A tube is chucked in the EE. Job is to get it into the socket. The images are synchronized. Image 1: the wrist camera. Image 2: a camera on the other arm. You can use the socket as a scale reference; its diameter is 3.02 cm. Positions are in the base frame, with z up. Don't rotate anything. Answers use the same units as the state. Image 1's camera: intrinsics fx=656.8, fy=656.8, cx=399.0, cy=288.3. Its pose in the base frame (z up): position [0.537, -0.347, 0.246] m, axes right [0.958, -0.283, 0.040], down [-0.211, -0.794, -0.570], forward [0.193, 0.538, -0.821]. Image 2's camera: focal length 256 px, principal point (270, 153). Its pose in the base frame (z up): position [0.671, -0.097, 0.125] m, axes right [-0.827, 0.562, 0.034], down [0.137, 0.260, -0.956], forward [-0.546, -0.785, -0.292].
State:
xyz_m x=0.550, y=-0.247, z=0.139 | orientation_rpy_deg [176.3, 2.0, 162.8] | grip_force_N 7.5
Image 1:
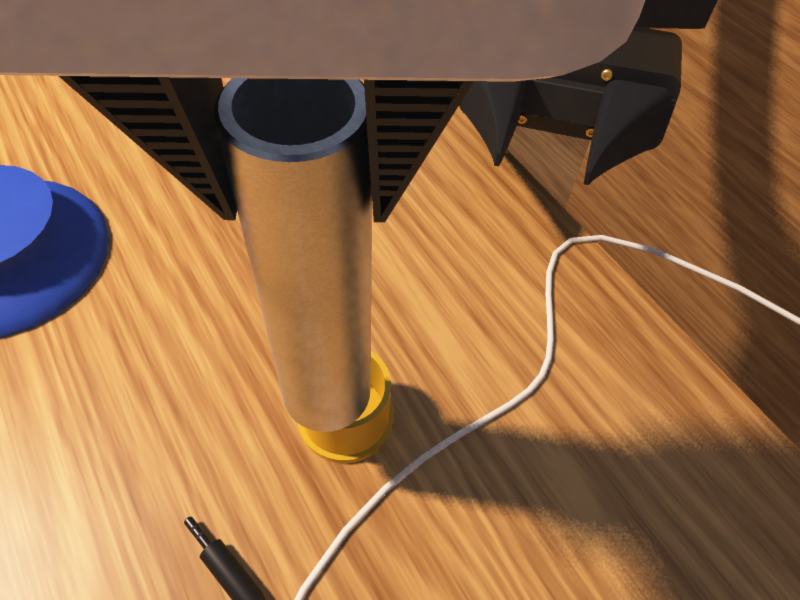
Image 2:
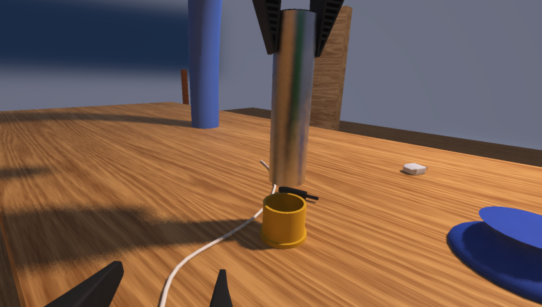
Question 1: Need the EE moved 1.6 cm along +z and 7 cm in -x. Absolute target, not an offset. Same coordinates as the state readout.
x=0.480, y=-0.247, z=0.155
